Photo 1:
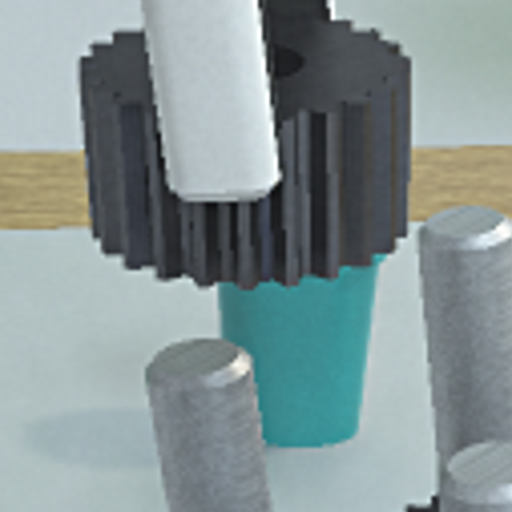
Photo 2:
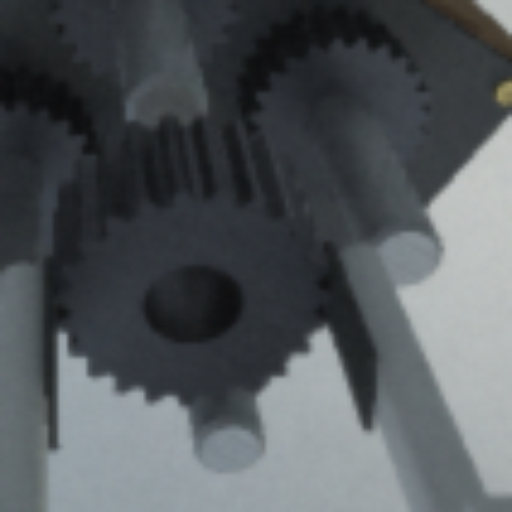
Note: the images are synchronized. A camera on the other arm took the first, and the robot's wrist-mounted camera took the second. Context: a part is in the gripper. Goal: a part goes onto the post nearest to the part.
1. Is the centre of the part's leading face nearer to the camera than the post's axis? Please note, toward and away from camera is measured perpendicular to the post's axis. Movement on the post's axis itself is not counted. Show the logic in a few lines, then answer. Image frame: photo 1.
Photo 1: leading end at (251, 223), post at (196, 356)
Photo 2: leading end at (179, 219), post at (167, 114)
Let g be the gap along the axis, d the offset away from photo 1's camera, and s the offset to the right in photo 1
s ≈ 8.7 mm
In photo 1 it looks 14.3 mm out along the axis: 0.91 g + 0.42 d - 0.01 s = 14.3
In photo 2 it looks -1.3 mm across the axis (right is positive): 1.0 d + 0.08 s = -1.3
Solving: g = 16.7 mm, d = -2.0 mm
Answer: Yes
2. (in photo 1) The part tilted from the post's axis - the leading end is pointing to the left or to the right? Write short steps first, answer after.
Leading end at (251, 223)
10 mm back along its center line: (247, 139)
If it were straight, that would be at (239, 139)
The difference has a component of 7.9 px to the right
At about 8.78 px/mm, that's 7.9 / 8.78 = 0.9 mm
Its rear end leans asin(0.9 / 10) = 5° that way, so its leading end points to the left
Answer: Left
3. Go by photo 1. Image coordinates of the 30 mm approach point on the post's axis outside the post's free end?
(159, 115)
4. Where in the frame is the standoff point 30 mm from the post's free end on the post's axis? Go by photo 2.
(187, 214)
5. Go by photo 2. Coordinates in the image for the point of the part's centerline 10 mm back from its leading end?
(186, 262)
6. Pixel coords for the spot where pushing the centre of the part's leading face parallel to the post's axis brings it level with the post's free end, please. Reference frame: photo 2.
(169, 164)
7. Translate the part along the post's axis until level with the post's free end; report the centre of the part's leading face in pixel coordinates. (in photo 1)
(268, 354)
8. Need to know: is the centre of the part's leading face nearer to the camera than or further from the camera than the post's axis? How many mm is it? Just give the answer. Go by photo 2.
8.8 mm further
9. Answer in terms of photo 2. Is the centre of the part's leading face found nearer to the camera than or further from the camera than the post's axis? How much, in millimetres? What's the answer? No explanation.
8.8 mm further
